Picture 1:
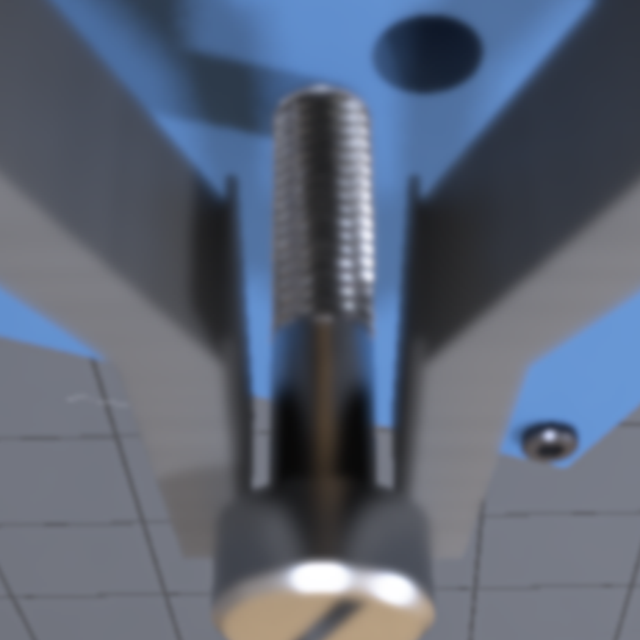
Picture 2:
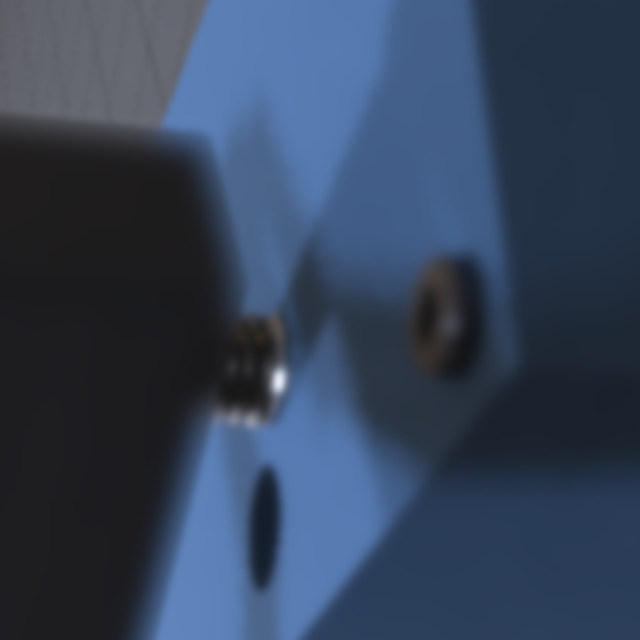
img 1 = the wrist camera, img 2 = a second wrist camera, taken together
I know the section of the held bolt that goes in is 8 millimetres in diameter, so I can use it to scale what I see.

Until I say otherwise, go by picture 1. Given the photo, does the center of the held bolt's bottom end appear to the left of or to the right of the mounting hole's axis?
left
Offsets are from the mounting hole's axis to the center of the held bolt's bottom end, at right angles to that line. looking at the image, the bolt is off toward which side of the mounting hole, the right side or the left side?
the left side
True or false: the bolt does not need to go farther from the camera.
True
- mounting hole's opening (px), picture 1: (427, 55)
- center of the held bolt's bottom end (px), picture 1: (322, 115)
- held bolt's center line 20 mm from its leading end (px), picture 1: (322, 317)
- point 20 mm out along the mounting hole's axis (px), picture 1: (436, 262)
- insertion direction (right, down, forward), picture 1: [0.00, -0.88, 0.48]
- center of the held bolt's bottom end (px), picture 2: (273, 371)
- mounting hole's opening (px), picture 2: (264, 527)
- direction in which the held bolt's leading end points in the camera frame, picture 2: [0.99, 0.09, 0.06]
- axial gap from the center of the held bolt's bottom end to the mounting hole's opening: 0 mm
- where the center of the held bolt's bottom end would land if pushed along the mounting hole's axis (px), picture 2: (275, 371)
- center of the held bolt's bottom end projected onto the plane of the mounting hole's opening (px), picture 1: (322, 114)
